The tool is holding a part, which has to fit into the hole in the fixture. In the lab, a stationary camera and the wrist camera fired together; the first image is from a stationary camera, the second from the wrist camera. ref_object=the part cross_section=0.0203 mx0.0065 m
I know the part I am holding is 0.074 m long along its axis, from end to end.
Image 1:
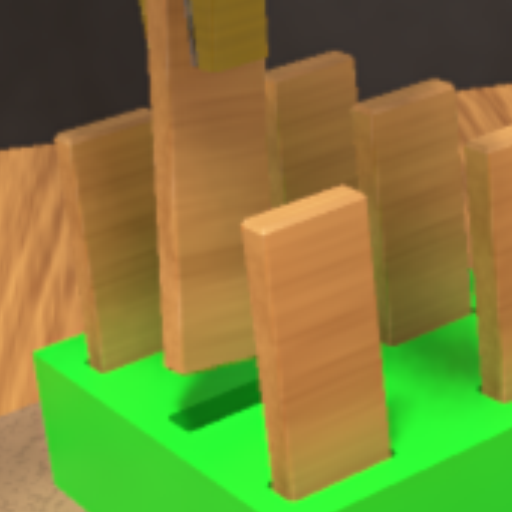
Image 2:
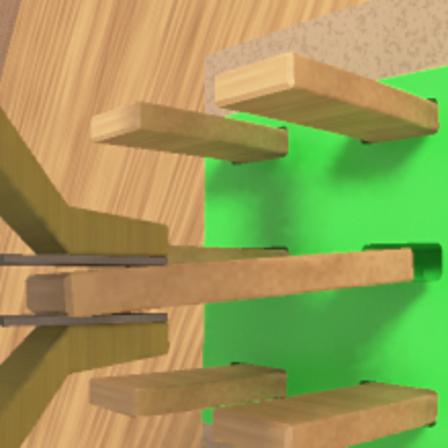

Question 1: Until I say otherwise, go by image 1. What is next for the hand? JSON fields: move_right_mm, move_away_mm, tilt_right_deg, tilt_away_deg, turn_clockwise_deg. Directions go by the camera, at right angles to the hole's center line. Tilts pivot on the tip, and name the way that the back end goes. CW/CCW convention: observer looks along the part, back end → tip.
{"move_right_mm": 0.4, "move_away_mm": -0.9, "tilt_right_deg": -5, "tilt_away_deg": -8, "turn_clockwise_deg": 1}
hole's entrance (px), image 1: [228, 403]
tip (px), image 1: [220, 362]
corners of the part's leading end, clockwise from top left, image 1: [169, 369], [255, 348], [270, 354], [184, 376]
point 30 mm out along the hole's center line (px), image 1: [208, 250]
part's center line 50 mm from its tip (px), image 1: [208, 86]
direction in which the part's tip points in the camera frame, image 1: [0.04, 0.98, 0.17]
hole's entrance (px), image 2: [400, 261]
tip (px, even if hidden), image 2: [379, 265]
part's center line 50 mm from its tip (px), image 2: [177, 283]
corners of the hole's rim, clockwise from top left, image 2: [361, 244], [442, 241], [442, 281], [361, 280]
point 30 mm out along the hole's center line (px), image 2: [312, 258]
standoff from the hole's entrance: 8.0 mm
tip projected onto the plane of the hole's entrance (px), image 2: [400, 266]
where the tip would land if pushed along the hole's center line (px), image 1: [225, 401]

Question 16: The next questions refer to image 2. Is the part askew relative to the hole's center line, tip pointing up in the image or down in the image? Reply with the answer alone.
up
